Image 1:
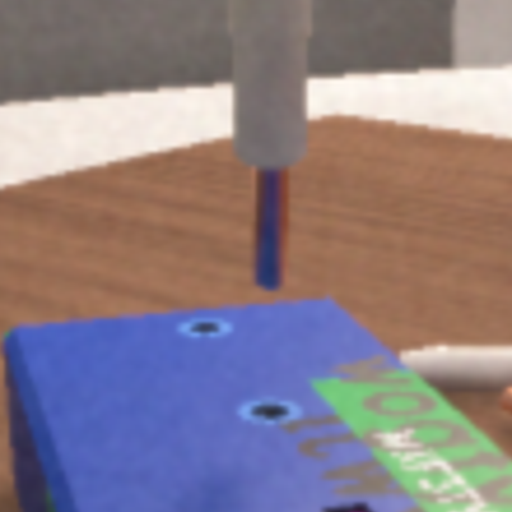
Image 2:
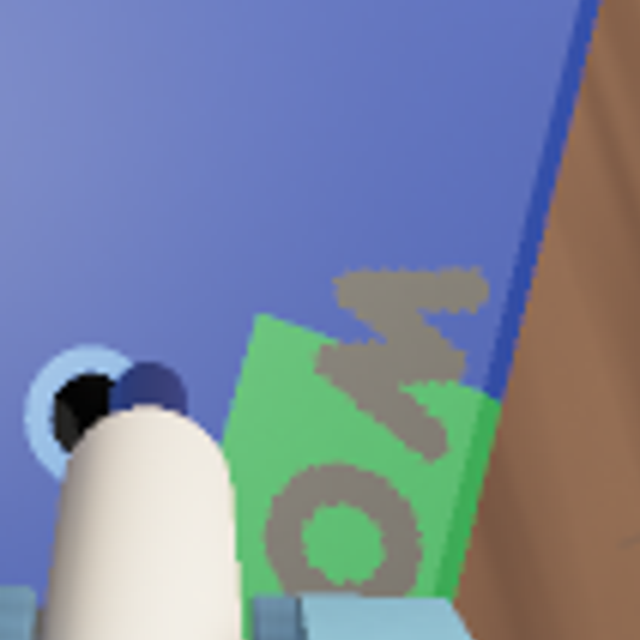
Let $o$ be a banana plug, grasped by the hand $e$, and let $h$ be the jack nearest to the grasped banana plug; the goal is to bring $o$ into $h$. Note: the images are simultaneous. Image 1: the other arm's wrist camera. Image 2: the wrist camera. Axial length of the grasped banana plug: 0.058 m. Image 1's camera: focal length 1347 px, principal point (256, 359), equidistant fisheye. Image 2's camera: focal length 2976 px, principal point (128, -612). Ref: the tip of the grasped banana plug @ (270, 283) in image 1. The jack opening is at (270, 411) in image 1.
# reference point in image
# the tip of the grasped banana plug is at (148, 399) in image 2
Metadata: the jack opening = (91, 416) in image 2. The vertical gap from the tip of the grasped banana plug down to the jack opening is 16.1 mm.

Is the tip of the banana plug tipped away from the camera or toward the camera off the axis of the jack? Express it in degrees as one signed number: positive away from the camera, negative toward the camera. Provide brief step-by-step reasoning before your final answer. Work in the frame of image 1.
If it were straight, the banana plug would be seen about 73° from end-on
It's seen about 53° from end-on
Its rear end leans 73 - 53 = 20° toward the camera, so its tip points away from the camera
=> +20

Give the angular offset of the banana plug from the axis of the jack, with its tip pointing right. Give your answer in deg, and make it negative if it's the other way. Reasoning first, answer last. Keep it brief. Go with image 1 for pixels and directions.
Tip at (270, 283)
30 mm back along its center line: (269, 51)
If it were straight, that would be at (269, 23)
The difference has a component of 0.0 px right
At about 9.47 px/mm, that's 0.0 / 9.47 = 0.0 mm
Its rear end leans asin(0.0 / 30) = 0° that way
=> 0
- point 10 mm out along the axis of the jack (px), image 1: (269, 332)
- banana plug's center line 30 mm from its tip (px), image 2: (143, 576)
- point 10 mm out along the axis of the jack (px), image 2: (125, 405)
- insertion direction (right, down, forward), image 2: [-0.19, 0.37, 0.91]
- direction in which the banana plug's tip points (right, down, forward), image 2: [0.01, 0.09, 1.00]
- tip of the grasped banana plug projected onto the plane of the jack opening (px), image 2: (92, 417)
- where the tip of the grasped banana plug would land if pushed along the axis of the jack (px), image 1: (270, 411)

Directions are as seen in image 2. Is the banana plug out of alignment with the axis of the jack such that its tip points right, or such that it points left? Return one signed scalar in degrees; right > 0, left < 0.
+11

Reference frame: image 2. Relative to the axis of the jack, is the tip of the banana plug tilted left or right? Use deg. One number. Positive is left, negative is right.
-11
